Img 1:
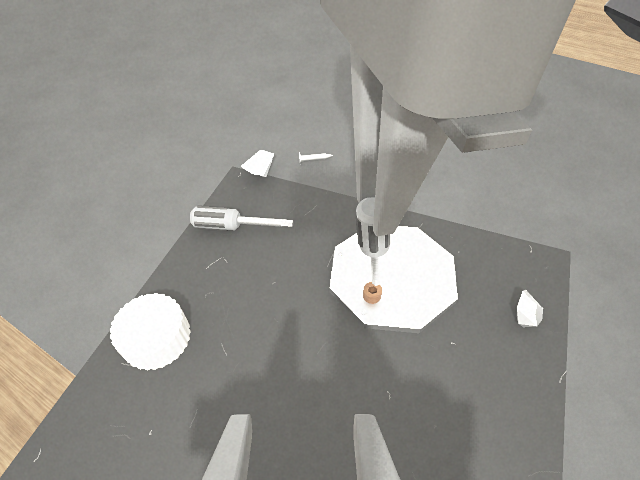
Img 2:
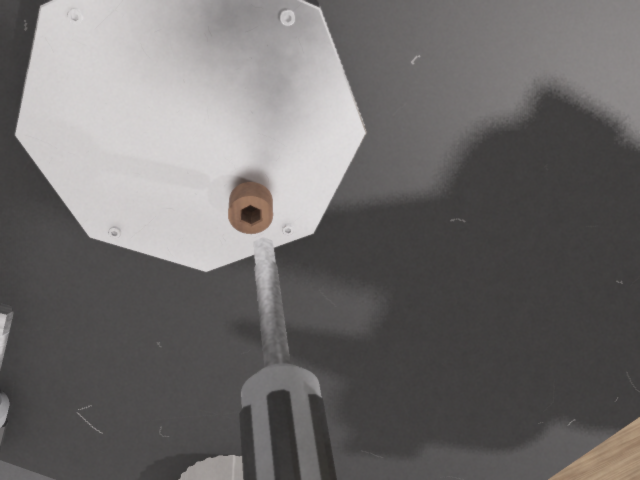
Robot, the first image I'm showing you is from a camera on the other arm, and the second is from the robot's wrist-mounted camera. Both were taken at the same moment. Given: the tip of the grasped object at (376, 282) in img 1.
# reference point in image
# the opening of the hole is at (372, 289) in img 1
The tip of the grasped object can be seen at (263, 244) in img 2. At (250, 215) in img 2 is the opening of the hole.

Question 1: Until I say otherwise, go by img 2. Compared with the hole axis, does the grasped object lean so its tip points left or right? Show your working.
Tip at (263, 244)
50 mm back along its center line: (279, 385)
If it were straight, that would be at (262, 367)
The difference has a component of 17.9 px right
At about 4.25 px/mm, that's 17.9 / 4.25 = 4.2 mm
Its rear end leans asin(4.2 / 50) = 5° that way, so its tip points left
=> Left

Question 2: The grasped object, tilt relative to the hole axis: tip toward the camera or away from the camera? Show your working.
Tip at (263, 244)
50 mm back along its center line: (279, 385)
If it were straight, that would be at (262, 367)
The difference has a component of 19.4 px away from the camera
At about 2.99 px/mm, that's 19.4 / 2.99 = 6.5 mm
Its rear end leans asin(6.5 / 50) = 7° that way, so its tip points toward the camera
=> Toward
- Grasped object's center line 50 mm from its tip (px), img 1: (374, 245)
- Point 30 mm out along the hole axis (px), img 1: (376, 266)
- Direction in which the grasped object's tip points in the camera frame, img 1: [0.13, 0.52, 0.84]
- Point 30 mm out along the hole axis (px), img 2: (248, 273)
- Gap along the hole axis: 15.8 mm
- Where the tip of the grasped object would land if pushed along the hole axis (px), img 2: (263, 215)
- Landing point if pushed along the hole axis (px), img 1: (374, 293)

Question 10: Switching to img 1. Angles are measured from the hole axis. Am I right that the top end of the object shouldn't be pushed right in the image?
No

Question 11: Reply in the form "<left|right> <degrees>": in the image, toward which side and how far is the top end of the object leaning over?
left 5
